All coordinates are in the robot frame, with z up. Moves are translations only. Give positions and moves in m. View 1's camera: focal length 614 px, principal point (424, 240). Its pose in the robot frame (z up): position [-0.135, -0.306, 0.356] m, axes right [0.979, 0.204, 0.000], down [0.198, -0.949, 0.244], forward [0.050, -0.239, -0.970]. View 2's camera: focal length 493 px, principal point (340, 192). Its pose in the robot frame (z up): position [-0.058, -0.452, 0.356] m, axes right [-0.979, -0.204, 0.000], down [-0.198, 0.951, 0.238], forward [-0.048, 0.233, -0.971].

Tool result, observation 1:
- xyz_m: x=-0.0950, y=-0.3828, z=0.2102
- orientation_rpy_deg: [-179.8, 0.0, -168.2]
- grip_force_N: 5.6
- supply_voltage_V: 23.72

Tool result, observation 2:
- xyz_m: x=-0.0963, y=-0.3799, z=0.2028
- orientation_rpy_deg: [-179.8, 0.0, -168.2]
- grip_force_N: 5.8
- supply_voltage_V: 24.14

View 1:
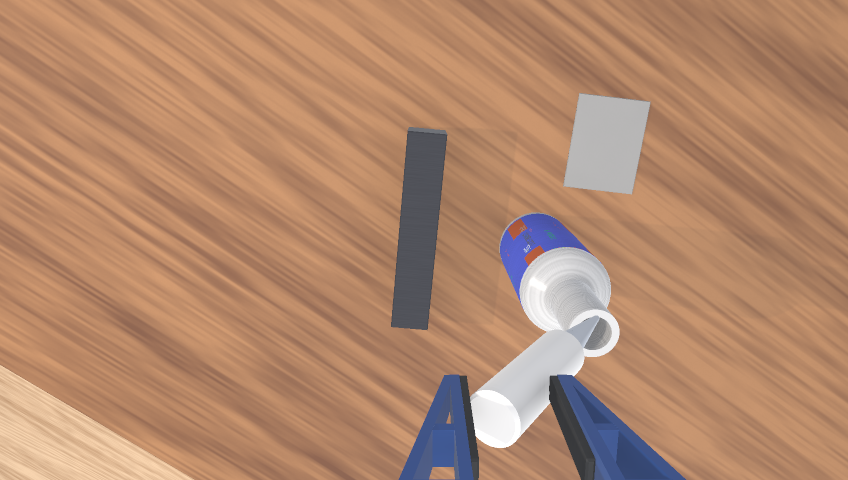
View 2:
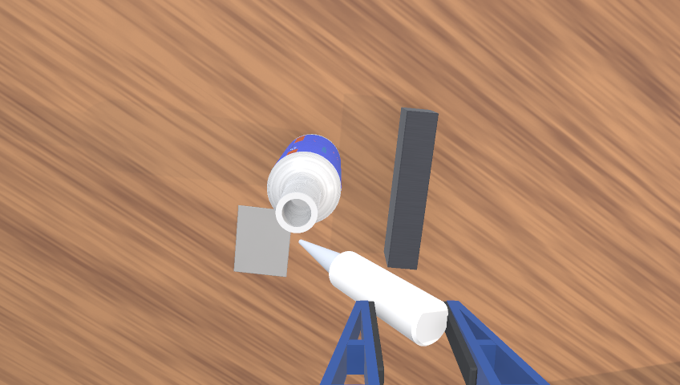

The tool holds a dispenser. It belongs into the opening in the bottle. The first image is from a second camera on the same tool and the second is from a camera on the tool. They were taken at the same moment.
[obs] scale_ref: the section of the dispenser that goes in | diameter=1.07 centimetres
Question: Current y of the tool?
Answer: -0.3799 m

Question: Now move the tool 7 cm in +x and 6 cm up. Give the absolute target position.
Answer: x=-0.0263, y=-0.3799, z=0.2628

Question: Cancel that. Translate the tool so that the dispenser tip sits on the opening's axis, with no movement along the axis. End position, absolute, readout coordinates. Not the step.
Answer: x=-0.0916, y=-0.3897, z=0.2028

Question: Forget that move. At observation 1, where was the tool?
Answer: x=-0.0950, y=-0.3828, z=0.2102
